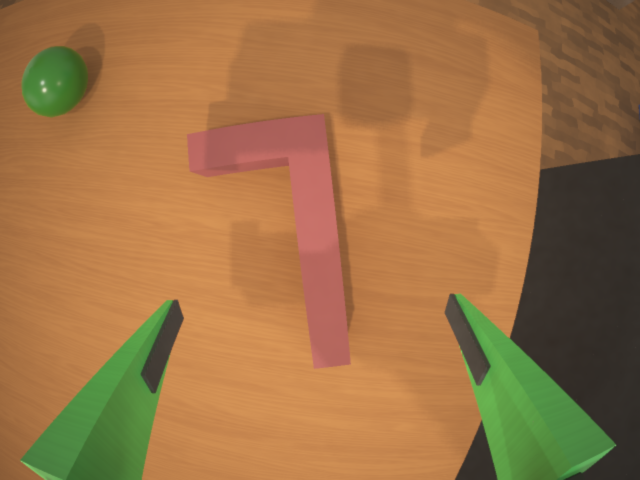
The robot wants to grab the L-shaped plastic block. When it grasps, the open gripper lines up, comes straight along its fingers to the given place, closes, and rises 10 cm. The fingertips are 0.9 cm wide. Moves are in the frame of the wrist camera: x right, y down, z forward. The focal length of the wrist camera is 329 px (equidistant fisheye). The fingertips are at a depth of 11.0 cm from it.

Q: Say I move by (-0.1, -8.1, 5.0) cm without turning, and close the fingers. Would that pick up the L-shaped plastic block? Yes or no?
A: No
